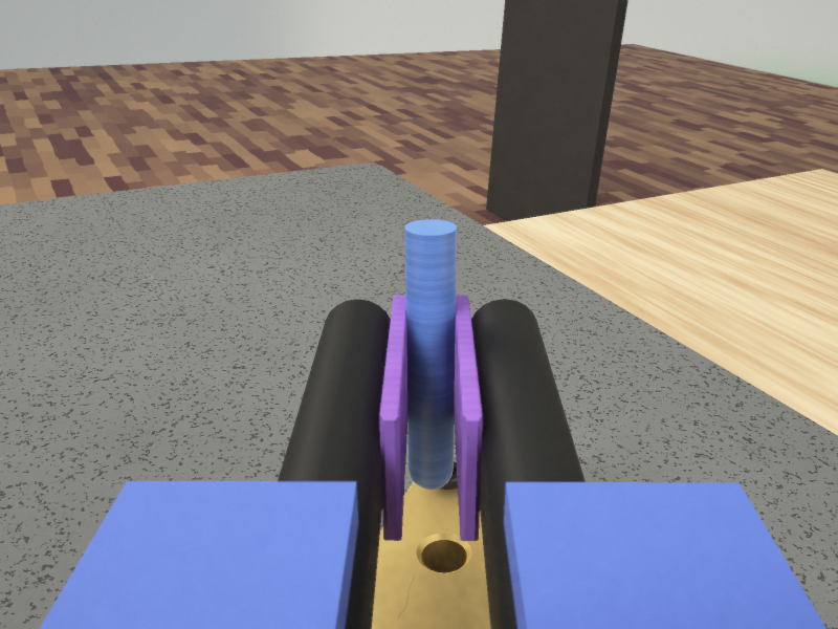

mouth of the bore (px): (444, 552)
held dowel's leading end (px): (431, 484)
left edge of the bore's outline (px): (421, 552)
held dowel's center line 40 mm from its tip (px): (430, 238)
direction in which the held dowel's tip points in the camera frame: [0.01, 0.91, 0.42]
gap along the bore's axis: 10.6 mm
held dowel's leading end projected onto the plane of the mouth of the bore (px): (432, 537)
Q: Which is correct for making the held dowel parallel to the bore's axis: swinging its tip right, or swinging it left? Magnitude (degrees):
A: right, 1°
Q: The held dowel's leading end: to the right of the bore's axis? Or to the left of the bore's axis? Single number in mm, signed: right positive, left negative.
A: -1.9
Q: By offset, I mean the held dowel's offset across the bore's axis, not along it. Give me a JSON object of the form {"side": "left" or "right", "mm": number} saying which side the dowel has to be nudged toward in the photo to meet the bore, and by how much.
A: {"side": "right", "mm": 1.9}
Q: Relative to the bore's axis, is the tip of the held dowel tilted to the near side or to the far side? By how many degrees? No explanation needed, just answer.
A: near side, 1°
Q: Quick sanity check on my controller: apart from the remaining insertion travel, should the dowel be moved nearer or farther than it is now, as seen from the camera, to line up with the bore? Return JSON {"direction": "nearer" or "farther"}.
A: {"direction": "nearer"}
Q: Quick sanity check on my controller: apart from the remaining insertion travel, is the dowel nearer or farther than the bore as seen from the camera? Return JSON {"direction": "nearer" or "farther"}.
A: {"direction": "farther"}
